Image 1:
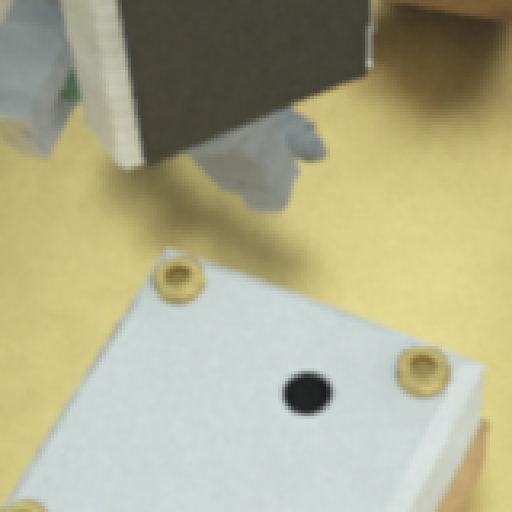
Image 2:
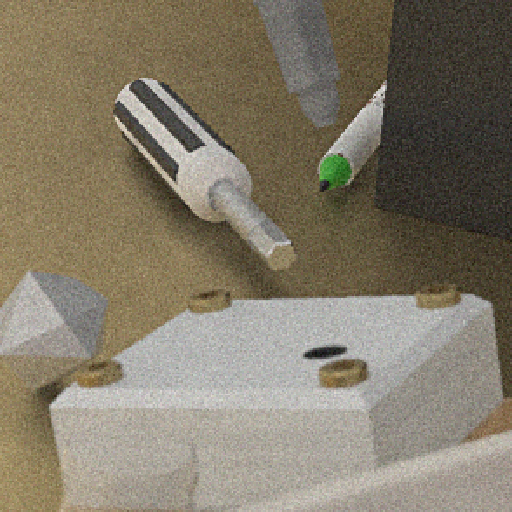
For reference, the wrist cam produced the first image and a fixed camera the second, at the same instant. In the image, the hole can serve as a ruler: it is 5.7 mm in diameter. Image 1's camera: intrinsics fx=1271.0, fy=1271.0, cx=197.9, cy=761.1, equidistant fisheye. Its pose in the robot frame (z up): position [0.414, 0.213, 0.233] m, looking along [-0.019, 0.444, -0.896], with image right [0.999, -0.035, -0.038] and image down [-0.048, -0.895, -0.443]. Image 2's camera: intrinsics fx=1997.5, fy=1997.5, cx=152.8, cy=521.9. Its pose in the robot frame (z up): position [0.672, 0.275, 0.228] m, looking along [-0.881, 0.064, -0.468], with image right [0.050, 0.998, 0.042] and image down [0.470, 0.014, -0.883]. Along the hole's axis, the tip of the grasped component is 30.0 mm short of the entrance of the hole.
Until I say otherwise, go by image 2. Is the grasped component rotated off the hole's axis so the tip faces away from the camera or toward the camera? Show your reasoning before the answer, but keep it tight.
If it were straight, the grasped component would be seen about 80° from end-on
It's seen about 93° from end-on
Its rear end leans 93 - 80 = 13° away from the camera, so its tip points toward the camera
So: toward
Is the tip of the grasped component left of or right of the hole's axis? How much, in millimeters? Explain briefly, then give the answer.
Tip at (326, 124), hole at (325, 352)
Gap along the axis ≈ 30.0 mm
Pushed straight in, it lands at (358, 346)
Its miss has a component of 33.9 px right
Scale that way ≈ 7.49 px/mm
Offset = 33.9 / 7.49 = 4.5 mm
So: right, 4.5 mm
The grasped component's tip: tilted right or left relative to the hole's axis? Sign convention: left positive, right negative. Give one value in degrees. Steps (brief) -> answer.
Tip at (326, 124)
10 mm back along its center line: (304, 49)
If it were straight, that would be at (315, 47)
The difference has a component of 11.7 px left
At about 7.88 px/mm, that's 11.7 / 7.88 = 1.5 mm
Its rear end leans asin(1.5 / 10) = 9° that way, so its tip points right
So: -9
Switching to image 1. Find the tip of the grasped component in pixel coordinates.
(276, 202)
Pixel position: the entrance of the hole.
(307, 393)
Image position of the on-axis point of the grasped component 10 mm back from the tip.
(240, 152)
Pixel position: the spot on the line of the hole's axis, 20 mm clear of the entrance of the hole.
(290, 296)
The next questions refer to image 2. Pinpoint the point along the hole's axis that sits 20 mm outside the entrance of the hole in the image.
(303, 207)
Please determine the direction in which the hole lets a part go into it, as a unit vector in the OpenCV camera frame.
[0.17, 0.92, 0.35]
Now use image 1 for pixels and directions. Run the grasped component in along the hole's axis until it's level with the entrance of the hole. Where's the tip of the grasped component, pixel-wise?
(303, 360)
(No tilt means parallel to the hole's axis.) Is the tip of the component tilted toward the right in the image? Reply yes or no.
yes
